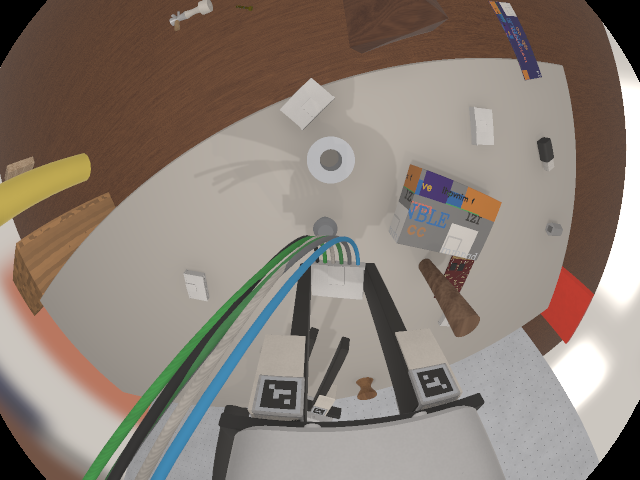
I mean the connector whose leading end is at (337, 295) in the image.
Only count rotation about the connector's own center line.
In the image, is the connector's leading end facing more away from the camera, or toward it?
Away

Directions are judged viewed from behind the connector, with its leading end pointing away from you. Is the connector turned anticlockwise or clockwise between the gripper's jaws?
Clockwise

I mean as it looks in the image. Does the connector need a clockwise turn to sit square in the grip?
No

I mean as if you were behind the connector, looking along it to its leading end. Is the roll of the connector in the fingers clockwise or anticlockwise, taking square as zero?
Clockwise
